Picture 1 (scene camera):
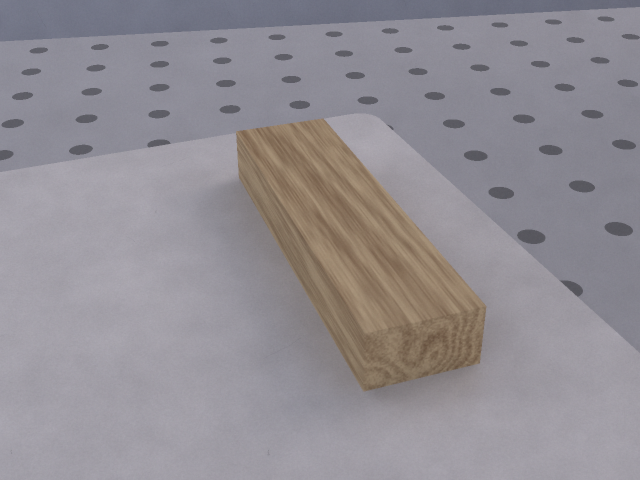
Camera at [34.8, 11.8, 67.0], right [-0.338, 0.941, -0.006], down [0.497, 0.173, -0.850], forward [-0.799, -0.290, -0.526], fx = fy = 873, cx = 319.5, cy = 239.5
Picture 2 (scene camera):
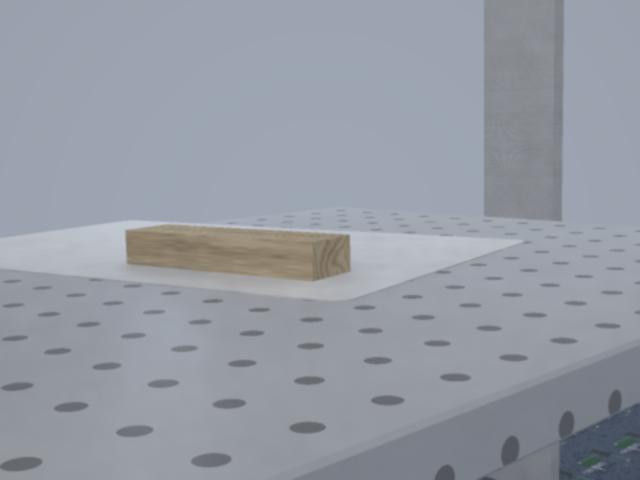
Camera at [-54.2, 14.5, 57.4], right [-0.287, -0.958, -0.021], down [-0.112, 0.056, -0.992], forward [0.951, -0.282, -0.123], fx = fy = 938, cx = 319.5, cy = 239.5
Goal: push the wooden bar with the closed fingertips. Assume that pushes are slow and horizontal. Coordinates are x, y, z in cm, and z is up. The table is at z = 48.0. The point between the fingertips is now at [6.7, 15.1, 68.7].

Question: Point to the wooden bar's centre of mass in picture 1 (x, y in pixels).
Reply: [339, 230]
